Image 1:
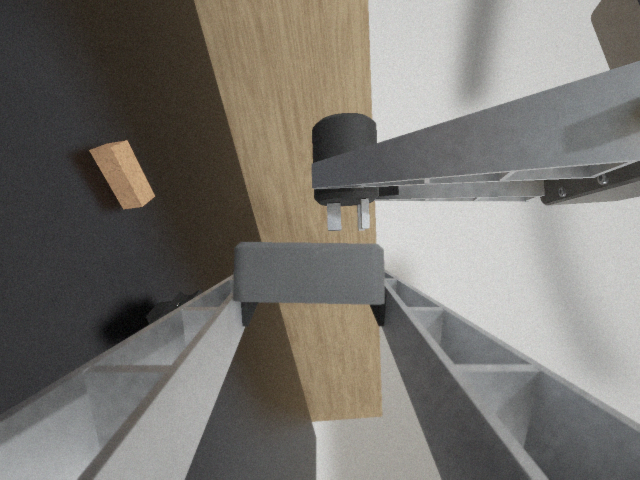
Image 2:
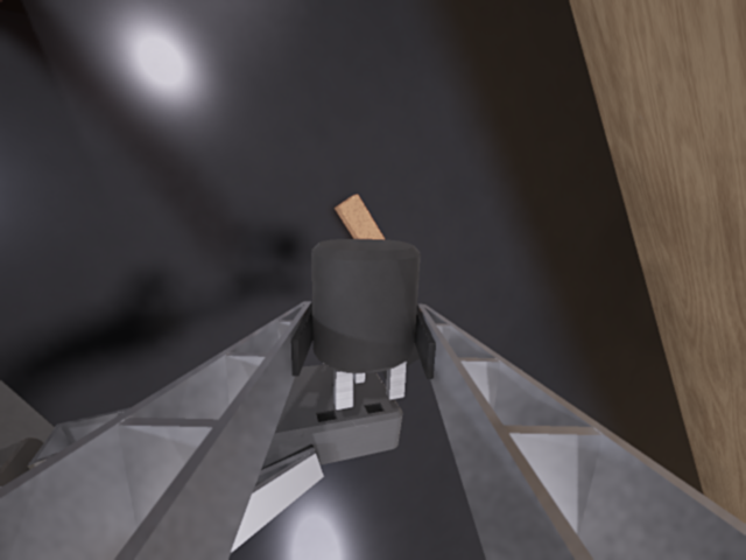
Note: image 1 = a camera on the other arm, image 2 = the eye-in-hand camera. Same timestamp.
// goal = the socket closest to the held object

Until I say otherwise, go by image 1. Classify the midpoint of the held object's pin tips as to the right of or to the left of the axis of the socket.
Right
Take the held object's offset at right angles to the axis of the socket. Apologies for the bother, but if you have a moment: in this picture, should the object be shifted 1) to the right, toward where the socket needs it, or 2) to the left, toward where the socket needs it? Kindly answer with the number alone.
2
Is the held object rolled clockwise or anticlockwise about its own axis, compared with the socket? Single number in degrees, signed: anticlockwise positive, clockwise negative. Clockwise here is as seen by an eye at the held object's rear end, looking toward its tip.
-2
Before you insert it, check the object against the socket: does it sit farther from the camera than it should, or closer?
Farther
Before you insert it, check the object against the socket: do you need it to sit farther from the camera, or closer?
Closer
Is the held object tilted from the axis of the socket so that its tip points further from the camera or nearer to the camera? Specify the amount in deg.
4 degrees further
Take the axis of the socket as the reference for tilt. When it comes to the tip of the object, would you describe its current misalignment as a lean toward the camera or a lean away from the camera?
Away
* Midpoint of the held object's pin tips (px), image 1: [347, 230]
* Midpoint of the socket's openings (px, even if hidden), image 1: [330, 250]
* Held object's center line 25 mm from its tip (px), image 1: [345, 188]
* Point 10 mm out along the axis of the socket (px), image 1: [330, 232]
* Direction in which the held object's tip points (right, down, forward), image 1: [0.03, 1.00, -0.02]
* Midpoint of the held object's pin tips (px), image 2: [362, 387]
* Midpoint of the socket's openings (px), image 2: [344, 398]
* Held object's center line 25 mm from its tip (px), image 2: [363, 333]
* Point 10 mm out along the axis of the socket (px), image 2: [346, 379]
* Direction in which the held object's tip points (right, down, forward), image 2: [-0.03, 0.97, 0.24]
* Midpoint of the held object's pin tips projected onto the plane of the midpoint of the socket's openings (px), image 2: [359, 411]
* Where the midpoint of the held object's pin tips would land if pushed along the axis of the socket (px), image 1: [347, 250]
